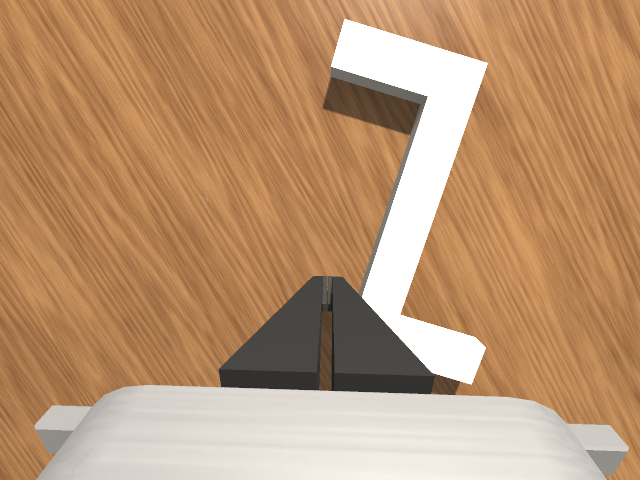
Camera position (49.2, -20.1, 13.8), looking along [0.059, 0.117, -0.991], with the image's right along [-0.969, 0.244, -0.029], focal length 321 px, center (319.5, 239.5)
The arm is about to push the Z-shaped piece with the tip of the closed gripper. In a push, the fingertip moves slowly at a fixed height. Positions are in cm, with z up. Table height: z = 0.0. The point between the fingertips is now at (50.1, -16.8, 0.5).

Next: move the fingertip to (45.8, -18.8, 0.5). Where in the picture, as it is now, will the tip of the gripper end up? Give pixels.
(418, 209)

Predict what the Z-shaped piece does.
It slides, and turns counterclockwise by about 15° (seen from above).
